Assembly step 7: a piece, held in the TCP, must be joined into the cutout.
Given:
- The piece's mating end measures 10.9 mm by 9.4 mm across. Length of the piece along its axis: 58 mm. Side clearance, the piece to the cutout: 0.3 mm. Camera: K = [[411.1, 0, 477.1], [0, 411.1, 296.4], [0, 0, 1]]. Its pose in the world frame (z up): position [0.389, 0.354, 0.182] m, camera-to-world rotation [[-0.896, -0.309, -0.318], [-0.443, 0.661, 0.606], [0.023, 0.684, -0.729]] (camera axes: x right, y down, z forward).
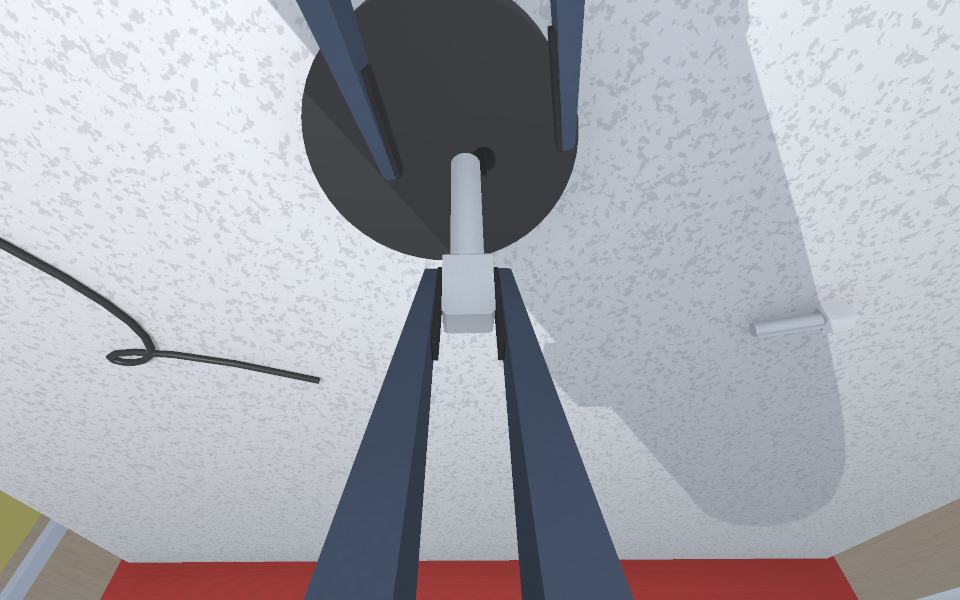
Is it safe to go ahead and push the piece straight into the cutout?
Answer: No. Swing the piece's rear end 17.4° to the near side, pivoting on its leading end. Shift the piece 6 mm right and 11 mm to the far side. Then push it straight in.

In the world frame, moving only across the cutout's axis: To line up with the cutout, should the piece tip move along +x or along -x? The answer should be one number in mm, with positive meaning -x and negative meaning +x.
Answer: 11

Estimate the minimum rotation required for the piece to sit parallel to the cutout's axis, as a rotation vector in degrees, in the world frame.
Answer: [15, 8, 0]

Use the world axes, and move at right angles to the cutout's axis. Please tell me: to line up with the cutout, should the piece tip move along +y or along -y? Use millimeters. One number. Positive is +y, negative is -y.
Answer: 6

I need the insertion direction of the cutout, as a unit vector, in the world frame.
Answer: [0.00, 0.00, -1.00]

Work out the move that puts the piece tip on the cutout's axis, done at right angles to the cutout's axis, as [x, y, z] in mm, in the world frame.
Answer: [-10.7, 6.3, 0.0]

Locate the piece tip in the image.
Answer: (465, 163)

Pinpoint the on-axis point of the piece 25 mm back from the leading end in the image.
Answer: (466, 224)

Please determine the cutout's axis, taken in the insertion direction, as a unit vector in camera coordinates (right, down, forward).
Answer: [-0.02, -0.68, 0.73]

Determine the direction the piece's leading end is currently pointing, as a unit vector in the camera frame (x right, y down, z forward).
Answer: [-0.03, -0.87, 0.49]
